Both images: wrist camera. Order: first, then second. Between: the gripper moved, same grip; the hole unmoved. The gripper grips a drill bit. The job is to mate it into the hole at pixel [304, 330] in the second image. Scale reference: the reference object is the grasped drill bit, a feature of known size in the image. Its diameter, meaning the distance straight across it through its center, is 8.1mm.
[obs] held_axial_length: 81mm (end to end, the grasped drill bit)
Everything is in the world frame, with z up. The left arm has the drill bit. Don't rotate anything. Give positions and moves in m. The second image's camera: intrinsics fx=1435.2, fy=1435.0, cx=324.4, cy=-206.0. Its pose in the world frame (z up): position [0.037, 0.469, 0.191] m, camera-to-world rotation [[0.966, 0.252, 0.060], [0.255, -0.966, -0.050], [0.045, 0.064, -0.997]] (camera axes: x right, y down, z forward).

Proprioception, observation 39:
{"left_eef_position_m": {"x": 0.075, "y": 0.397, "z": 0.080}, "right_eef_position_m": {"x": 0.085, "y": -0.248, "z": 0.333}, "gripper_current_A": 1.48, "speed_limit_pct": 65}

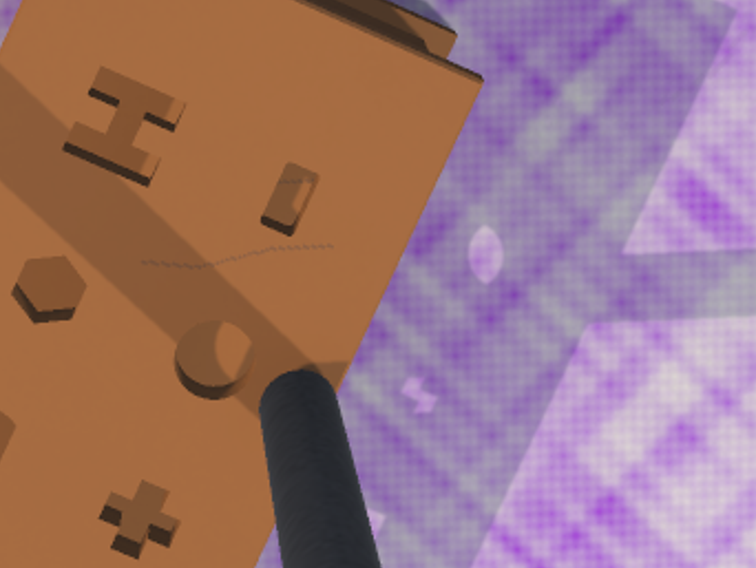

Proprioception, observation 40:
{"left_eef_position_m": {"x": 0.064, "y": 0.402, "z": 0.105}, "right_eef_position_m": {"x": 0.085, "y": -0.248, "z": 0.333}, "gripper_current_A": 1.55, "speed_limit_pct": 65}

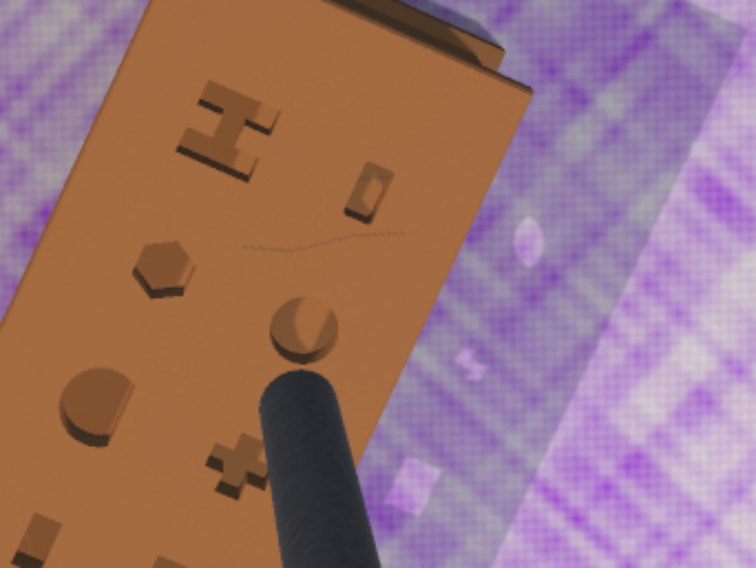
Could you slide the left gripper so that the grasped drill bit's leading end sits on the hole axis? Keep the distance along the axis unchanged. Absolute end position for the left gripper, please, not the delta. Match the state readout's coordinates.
{"x": 0.066, "y": 0.399, "z": 0.105}
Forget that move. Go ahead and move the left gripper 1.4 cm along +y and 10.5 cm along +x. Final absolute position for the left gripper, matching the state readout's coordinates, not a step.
{"x": 0.169, "y": 0.416, "z": 0.105}
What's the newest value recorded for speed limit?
65%
